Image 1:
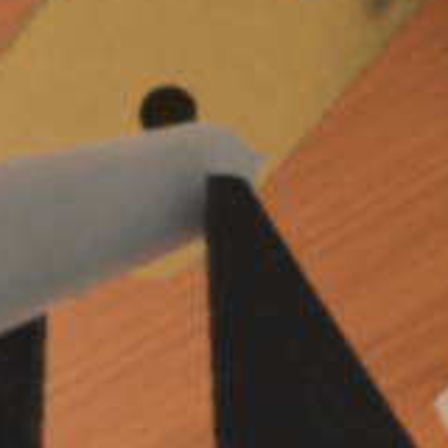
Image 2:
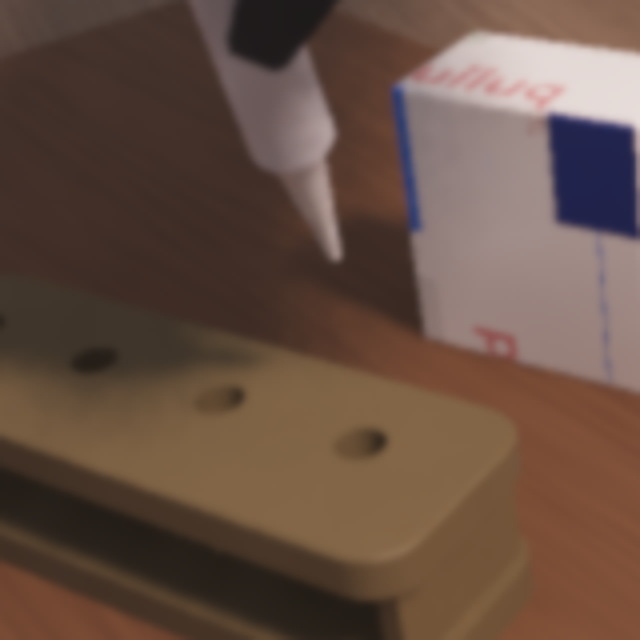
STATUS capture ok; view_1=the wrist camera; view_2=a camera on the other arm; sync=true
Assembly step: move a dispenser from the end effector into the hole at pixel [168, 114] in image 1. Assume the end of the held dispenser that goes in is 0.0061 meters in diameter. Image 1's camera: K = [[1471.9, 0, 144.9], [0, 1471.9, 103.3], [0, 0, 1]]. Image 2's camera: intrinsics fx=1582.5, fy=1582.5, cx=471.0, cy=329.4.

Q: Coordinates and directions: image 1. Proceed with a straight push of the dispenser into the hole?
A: Not yet. Swing the dispenser's rear end 20° right and 6° down in the image, pivoting on its leading end. Shift the dispenser 8 mm left. Then slide it straight in.
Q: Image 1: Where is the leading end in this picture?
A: (262,158)
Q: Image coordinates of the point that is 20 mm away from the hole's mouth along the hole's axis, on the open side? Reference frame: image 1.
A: (174,151)
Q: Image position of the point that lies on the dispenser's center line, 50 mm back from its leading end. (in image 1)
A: (63,222)
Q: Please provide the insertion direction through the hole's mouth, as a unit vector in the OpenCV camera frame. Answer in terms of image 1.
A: [-0.01, -0.17, 0.99]
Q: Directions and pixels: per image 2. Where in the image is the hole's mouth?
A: (360,443)
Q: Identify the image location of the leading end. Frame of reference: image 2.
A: (334,256)
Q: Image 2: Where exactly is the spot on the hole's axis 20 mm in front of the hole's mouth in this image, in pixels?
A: (336,302)
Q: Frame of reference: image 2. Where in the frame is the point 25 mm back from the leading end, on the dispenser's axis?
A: (279,106)
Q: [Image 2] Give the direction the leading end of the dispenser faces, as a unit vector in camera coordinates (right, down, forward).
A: [0.17, 0.60, 0.78]
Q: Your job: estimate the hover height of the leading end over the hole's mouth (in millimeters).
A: 21 mm
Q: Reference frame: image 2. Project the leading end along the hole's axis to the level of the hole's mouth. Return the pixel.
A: (360,405)
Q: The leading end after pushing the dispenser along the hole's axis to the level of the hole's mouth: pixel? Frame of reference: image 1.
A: (244,118)
